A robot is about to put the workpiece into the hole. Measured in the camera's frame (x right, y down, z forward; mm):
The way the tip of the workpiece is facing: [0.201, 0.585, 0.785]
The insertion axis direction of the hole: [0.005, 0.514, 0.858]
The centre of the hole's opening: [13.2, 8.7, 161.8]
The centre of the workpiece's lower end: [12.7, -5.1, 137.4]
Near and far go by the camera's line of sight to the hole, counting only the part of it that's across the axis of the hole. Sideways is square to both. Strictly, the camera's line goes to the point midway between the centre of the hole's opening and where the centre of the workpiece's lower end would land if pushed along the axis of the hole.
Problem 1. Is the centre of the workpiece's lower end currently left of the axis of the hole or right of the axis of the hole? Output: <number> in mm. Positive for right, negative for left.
0

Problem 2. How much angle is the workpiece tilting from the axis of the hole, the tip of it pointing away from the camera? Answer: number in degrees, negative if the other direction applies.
-3.8

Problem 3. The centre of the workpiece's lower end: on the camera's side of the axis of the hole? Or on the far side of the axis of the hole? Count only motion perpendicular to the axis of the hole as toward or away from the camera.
camera's side

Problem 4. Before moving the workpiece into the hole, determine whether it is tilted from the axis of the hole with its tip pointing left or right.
right
